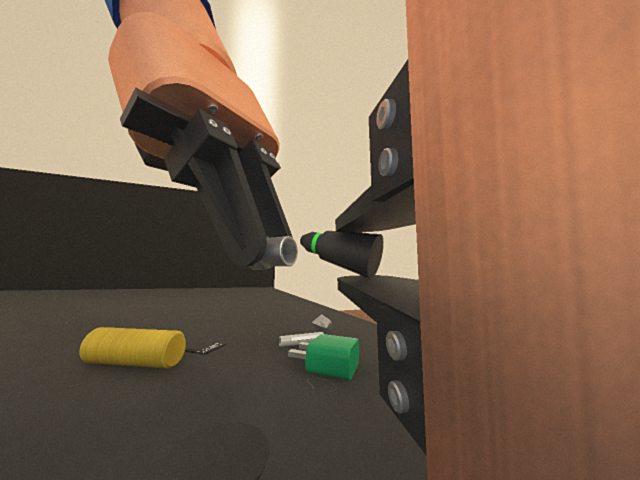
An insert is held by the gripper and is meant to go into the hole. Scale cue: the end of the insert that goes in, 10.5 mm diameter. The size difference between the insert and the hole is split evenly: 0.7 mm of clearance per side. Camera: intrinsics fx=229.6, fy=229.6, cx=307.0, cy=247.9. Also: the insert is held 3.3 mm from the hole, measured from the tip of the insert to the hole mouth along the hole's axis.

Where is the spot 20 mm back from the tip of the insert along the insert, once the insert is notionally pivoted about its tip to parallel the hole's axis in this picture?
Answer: (339, 237)
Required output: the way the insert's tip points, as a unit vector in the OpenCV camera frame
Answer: [-0.83, -0.21, 0.52]
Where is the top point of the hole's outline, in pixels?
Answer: (289, 239)
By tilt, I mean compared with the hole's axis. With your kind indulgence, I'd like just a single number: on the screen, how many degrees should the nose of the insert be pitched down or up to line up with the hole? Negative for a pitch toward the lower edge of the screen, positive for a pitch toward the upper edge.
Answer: -14°
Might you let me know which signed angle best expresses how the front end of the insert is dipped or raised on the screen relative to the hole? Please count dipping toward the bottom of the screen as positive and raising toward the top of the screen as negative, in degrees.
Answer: -14°
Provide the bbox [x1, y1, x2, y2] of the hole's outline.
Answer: [282, 239, 296, 263]
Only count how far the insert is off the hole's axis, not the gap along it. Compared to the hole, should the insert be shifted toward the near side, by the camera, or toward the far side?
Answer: Toward the near side, 7.5 mm.
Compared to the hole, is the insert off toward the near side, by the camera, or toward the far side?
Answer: Toward the far side, 7.5 mm.
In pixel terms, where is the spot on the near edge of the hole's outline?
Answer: (282, 252)
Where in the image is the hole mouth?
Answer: (289, 251)
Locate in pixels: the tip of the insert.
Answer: (303, 240)
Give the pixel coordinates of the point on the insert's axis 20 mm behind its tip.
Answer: (338, 248)
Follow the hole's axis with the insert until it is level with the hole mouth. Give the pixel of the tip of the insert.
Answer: (297, 240)
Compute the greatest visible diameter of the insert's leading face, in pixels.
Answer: 11
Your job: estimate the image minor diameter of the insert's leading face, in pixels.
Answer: 6
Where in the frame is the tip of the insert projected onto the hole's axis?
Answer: (295, 251)
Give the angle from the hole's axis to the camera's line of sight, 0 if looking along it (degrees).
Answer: 54
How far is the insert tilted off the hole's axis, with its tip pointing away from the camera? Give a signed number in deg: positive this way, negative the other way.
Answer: 2
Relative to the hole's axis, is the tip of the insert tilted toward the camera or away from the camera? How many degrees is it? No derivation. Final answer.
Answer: 2° away
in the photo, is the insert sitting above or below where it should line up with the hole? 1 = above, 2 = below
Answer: 1
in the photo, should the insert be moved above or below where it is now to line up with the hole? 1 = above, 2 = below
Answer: 2
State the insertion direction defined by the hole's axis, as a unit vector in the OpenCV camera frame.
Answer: [-0.85, 0.04, 0.52]
